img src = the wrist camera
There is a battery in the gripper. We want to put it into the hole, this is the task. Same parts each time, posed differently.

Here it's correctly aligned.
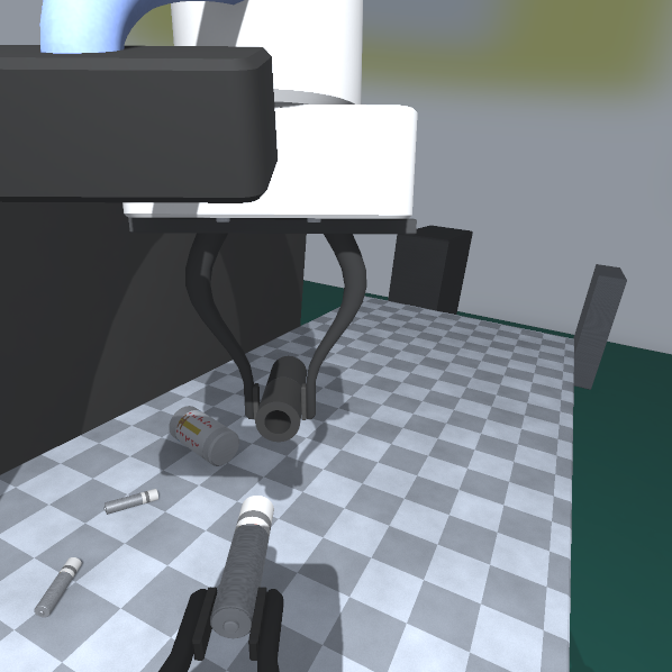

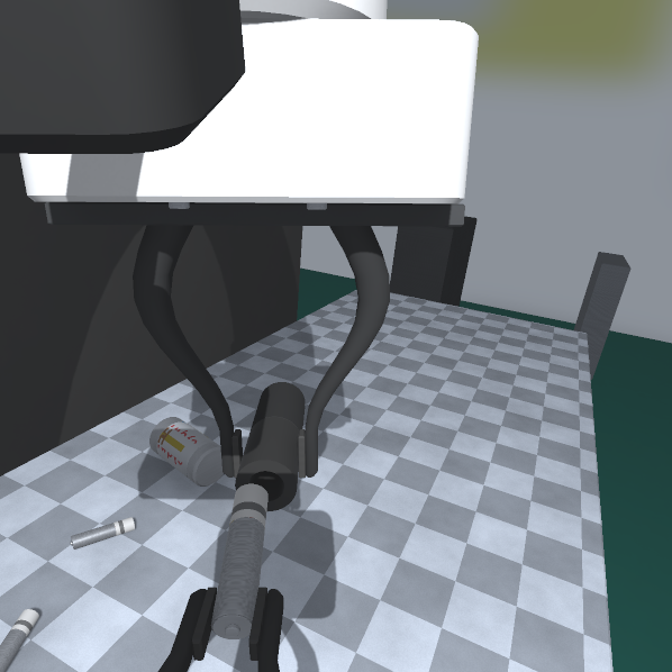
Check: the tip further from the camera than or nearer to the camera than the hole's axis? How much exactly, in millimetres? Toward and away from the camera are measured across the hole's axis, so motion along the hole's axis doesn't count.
3 mm further
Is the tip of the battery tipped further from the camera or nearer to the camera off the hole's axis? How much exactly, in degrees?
7° nearer
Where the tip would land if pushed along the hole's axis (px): (252, 491)
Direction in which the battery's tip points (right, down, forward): [-0.04, -0.49, 0.87]
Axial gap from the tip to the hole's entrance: 2 mm

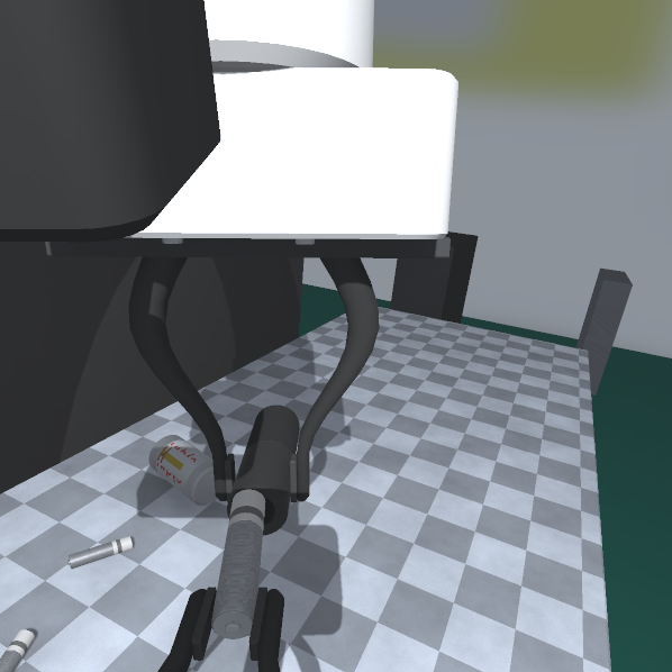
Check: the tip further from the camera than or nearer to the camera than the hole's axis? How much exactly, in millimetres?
3 mm nearer
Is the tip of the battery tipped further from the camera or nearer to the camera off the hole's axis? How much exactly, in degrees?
4° nearer
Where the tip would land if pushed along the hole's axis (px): (249, 500)
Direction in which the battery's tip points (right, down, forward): [-0.07, -0.42, 0.90]
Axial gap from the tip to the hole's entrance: 1 mm

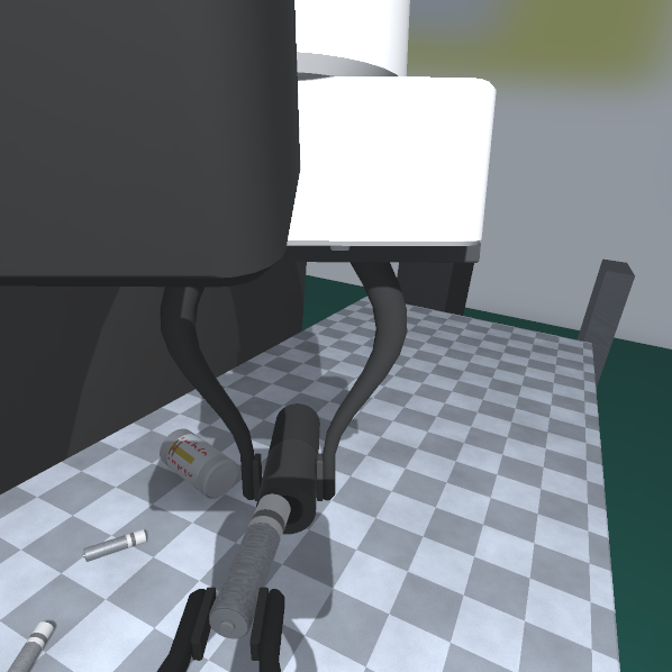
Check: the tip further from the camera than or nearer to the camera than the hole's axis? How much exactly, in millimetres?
3 mm nearer
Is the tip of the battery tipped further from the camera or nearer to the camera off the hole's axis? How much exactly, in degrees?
2° nearer
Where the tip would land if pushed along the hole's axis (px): (275, 500)
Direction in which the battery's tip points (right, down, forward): [0.14, -0.37, 0.92]
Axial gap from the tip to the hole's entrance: 3 mm
